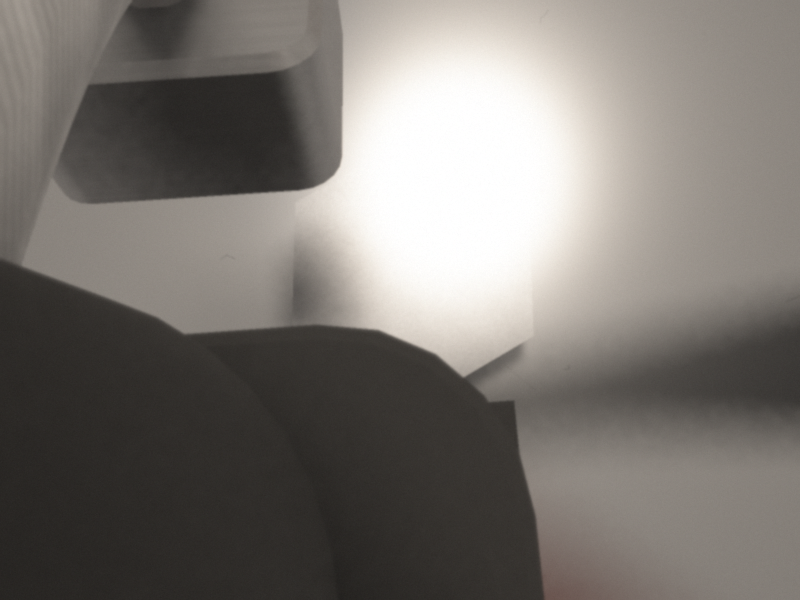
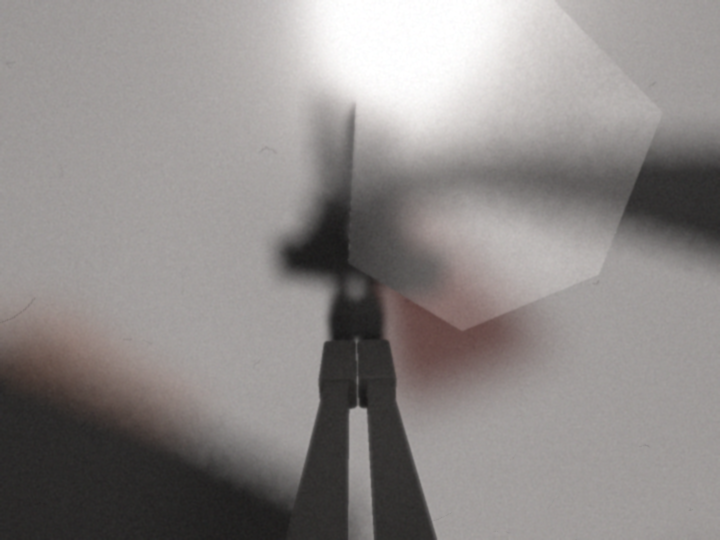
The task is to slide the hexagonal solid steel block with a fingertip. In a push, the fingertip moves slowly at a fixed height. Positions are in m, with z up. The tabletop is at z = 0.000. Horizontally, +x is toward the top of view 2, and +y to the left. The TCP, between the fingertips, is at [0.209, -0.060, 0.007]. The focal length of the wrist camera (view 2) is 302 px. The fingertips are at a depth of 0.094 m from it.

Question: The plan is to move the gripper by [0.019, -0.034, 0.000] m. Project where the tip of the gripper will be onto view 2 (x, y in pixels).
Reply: [473, 298]

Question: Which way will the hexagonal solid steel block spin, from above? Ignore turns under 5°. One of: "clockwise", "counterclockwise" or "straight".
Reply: counterclockwise
